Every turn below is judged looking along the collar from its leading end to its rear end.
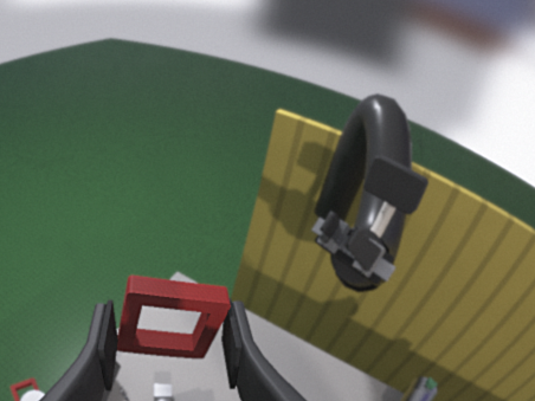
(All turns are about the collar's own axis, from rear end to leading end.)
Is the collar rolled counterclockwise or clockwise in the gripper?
Counterclockwise
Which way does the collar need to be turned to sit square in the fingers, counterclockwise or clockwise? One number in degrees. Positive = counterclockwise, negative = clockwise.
-12
